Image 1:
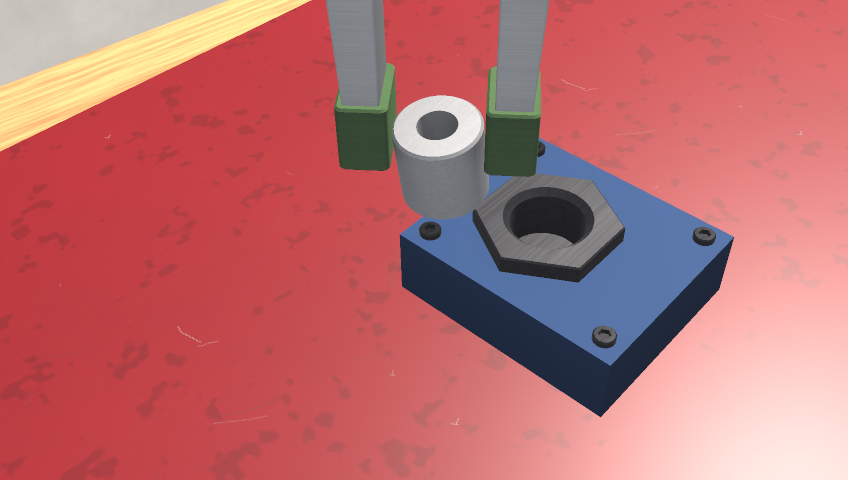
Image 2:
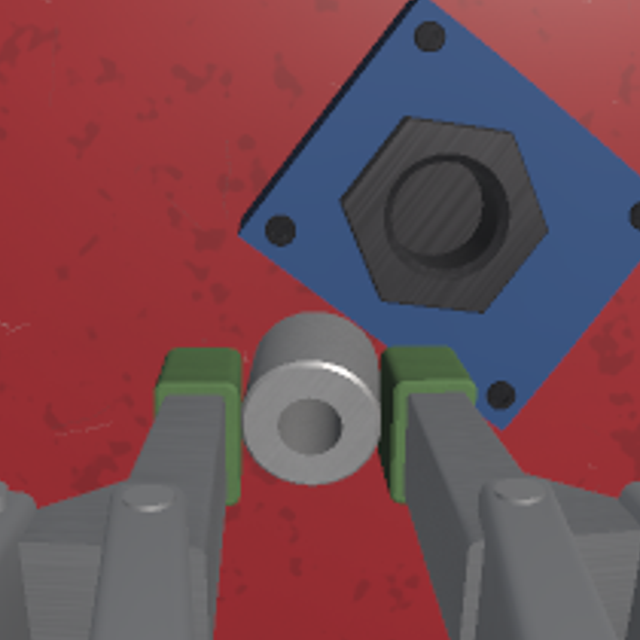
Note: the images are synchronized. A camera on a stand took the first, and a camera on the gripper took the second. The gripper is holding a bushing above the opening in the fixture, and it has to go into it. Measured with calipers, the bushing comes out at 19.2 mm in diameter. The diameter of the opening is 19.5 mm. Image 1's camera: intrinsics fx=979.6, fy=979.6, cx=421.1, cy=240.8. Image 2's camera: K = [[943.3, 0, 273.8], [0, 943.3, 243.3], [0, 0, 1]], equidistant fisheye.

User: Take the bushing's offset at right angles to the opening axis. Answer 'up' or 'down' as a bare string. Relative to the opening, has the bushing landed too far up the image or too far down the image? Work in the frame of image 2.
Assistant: down
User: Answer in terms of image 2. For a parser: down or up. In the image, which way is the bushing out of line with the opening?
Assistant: down
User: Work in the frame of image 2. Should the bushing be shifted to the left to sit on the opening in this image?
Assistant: No
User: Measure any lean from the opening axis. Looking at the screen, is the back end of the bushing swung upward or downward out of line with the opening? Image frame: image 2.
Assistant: downward
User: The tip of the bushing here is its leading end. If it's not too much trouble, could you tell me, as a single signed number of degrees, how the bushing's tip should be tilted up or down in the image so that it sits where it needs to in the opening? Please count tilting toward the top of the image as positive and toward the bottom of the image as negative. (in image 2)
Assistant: -6°
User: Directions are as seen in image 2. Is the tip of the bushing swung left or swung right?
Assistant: It's swung right.
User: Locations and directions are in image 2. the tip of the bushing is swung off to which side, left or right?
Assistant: right
